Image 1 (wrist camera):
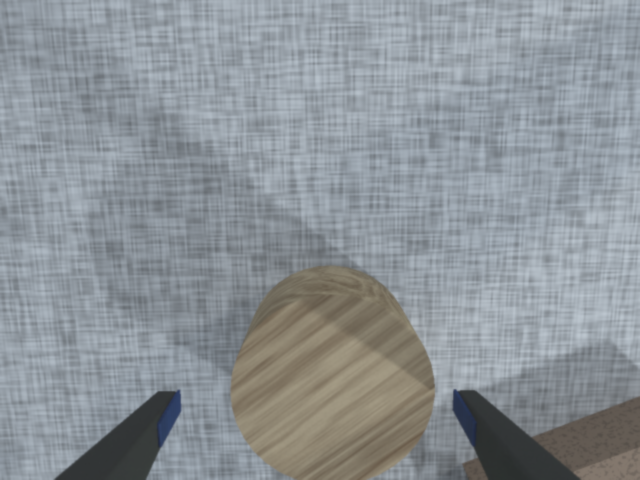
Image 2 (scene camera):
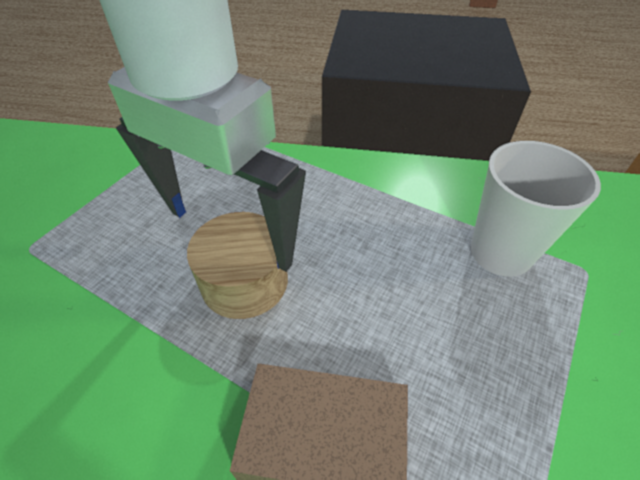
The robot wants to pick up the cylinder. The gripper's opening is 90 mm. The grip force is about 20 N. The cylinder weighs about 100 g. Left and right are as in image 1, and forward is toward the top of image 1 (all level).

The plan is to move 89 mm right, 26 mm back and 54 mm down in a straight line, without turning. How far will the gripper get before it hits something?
About 19 mm
